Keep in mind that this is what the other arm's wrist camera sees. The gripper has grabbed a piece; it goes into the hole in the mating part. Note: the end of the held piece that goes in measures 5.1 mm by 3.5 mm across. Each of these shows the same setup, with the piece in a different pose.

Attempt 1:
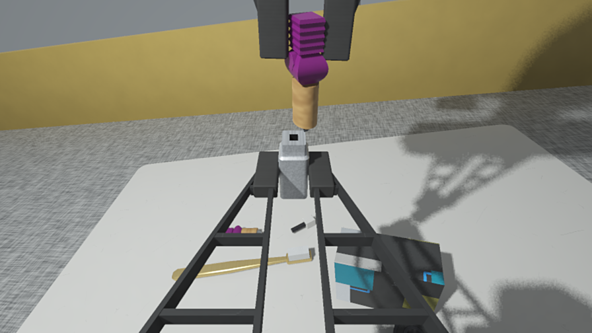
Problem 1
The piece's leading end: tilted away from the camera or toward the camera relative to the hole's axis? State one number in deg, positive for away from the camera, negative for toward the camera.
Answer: 3.7
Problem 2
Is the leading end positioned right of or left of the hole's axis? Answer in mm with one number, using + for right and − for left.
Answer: 4.6
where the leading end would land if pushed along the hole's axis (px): (304, 135)
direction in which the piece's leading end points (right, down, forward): [0.01, 0.76, 0.65]

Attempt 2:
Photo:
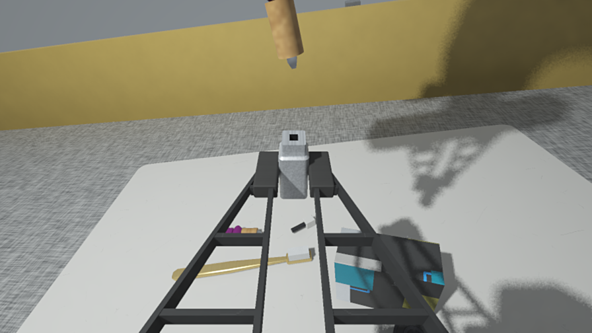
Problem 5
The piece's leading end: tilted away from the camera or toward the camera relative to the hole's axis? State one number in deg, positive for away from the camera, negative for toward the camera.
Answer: -5.8
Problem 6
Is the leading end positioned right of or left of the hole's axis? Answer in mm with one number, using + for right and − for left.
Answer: 0.1
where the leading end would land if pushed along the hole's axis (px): (294, 134)
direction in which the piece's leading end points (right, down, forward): [0.23, 0.84, 0.50]

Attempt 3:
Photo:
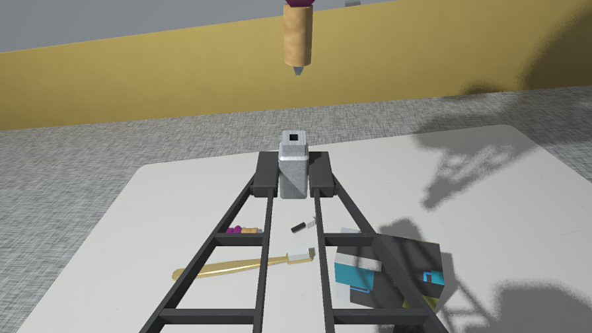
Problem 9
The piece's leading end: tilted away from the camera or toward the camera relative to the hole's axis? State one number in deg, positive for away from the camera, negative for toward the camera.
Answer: 0.6
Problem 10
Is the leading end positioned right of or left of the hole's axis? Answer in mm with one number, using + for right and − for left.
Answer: 1.4
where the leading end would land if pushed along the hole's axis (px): (297, 135)
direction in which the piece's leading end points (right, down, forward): [0.00, 0.80, 0.60]

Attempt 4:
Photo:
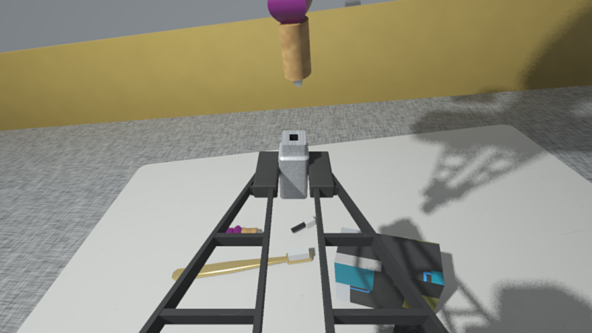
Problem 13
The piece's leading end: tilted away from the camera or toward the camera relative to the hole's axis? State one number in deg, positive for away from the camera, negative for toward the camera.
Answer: 4.7
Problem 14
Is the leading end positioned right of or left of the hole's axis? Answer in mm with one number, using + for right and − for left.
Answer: 2.1
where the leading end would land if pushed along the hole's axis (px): (298, 138)
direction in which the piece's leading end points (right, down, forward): [0.10, 0.75, 0.66]

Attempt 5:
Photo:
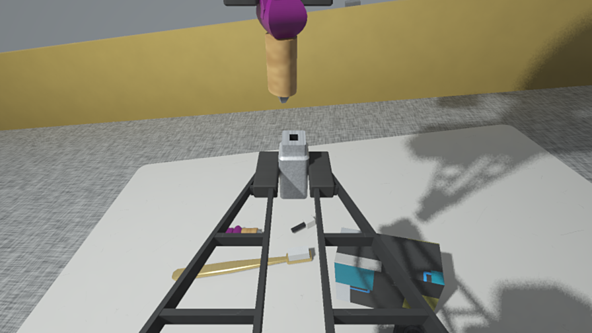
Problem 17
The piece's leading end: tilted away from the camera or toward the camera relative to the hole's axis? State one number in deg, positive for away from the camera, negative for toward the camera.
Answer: 2.1
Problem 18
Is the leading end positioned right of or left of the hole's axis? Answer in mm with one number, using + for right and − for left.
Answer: -4.1
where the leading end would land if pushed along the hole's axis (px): (283, 147)
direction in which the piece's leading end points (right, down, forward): [0.00, 0.78, 0.63]

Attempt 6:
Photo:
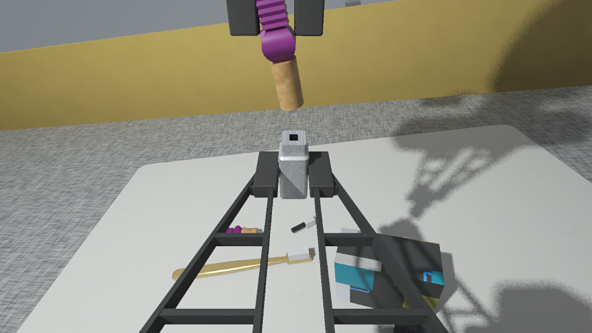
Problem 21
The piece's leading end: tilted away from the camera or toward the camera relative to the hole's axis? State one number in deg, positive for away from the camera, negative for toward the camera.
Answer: -1.9
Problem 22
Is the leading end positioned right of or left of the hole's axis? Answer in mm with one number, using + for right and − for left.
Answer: 0.2
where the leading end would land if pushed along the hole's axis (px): (294, 135)
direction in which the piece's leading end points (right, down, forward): [0.18, 0.81, 0.56]

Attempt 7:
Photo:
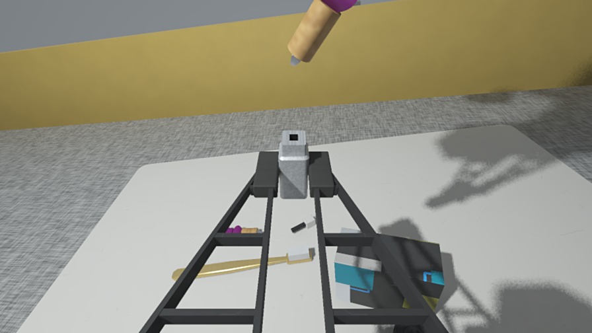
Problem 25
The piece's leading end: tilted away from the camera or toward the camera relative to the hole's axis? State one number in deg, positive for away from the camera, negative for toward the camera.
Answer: 6.4
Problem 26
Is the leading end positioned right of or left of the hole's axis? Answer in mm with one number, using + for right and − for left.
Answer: -0.5
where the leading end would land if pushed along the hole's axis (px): (292, 136)
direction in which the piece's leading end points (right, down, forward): [-0.53, 0.62, 0.58]

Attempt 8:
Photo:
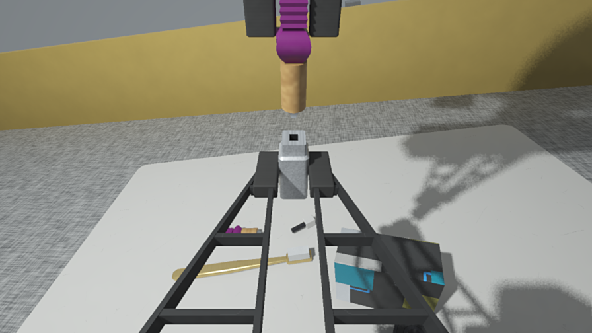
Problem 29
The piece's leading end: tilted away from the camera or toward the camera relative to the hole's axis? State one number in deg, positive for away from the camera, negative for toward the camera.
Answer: 0.0
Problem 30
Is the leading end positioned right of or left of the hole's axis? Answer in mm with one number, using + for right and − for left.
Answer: 0.0
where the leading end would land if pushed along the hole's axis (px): (293, 137)
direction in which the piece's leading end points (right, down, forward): [0.00, 0.80, 0.60]
